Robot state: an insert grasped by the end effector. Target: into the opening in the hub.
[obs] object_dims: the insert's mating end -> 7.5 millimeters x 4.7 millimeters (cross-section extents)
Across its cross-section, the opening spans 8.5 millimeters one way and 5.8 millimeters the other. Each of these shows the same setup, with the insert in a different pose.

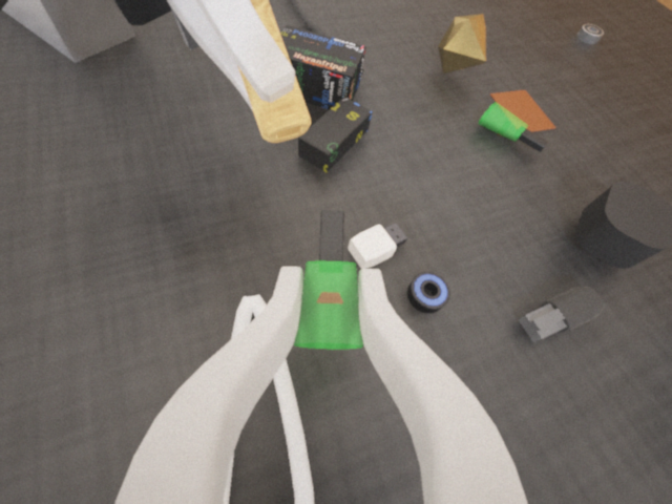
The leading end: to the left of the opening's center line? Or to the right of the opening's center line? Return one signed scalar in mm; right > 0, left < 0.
5
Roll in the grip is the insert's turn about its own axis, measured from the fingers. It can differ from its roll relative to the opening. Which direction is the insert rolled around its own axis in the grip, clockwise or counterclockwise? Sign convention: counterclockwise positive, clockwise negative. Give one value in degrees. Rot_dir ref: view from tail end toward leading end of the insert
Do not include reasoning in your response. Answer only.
0
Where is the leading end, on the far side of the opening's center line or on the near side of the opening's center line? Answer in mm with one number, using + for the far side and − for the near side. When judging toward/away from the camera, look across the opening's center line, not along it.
-4
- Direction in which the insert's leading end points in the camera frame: [0.03, -0.99, 0.13]

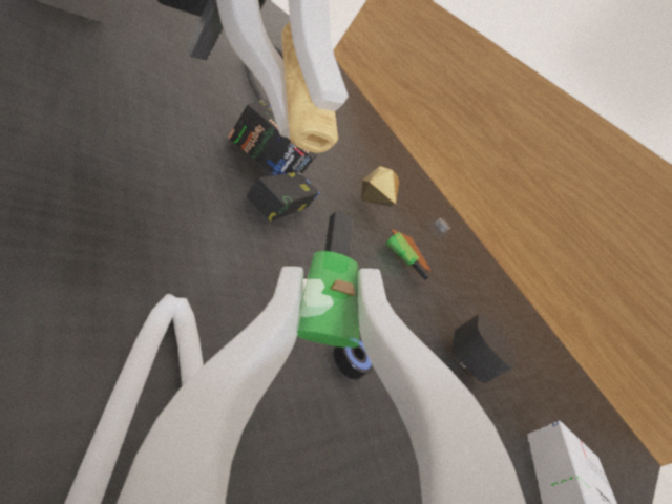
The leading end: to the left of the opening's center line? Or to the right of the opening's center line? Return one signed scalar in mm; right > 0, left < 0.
6
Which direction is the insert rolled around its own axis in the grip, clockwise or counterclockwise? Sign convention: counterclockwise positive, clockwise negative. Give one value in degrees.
-31
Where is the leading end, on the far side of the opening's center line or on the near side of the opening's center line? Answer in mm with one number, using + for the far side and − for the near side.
5
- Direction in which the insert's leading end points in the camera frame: [0.11, -0.89, 0.45]

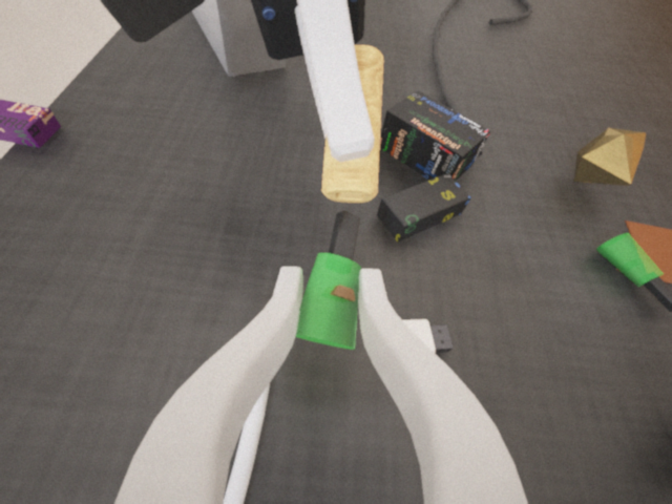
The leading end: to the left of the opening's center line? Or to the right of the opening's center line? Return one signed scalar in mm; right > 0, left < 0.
0
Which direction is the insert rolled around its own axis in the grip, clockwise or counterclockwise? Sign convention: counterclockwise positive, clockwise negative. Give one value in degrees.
-32
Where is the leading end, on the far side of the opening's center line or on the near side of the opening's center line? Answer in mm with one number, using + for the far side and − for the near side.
9
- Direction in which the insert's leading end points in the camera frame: [0.19, -0.93, 0.33]
